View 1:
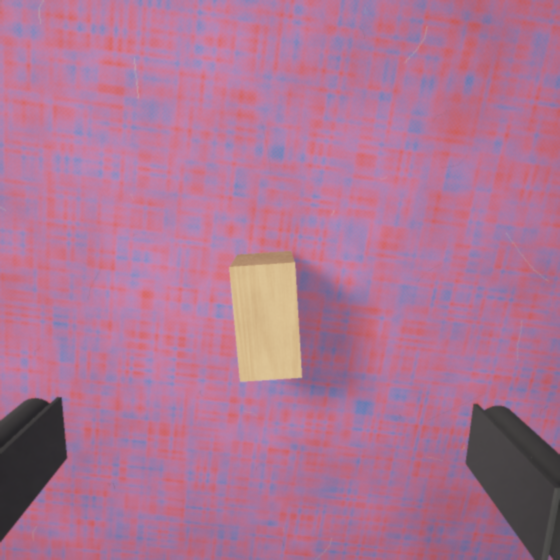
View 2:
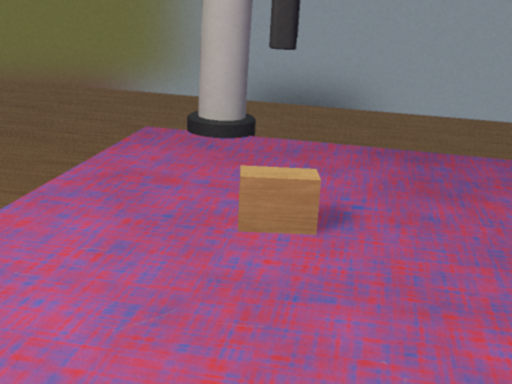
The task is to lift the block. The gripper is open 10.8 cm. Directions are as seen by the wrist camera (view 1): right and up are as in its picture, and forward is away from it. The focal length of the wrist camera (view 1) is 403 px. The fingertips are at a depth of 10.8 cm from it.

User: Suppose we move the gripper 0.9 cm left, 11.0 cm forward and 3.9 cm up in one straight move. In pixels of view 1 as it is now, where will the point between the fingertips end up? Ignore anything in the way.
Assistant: (258, 281)

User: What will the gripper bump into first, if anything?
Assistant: Nothing
